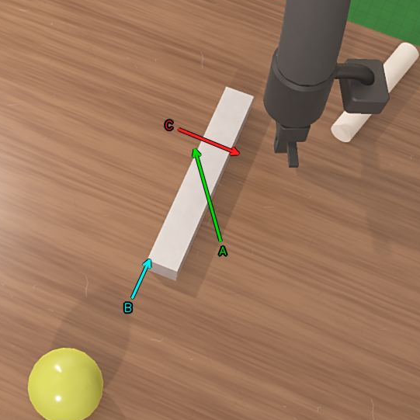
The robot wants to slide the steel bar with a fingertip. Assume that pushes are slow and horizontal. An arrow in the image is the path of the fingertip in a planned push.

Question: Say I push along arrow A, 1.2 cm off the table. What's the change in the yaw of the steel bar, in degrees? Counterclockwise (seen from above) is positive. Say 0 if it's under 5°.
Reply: 0
